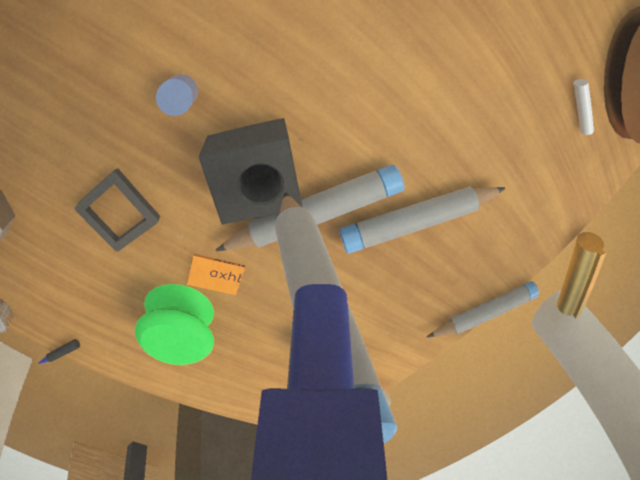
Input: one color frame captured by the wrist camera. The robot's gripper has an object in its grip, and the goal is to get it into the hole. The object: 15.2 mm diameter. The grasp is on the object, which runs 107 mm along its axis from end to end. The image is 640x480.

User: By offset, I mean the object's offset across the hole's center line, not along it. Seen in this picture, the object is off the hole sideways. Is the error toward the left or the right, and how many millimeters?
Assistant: Toward the right, 10.3 mm

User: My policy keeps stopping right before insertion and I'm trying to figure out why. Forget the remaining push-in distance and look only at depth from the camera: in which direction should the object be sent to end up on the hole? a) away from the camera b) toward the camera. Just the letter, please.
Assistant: b

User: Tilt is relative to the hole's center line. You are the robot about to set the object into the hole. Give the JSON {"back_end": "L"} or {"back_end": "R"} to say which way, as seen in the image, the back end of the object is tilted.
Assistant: {"back_end": "R"}
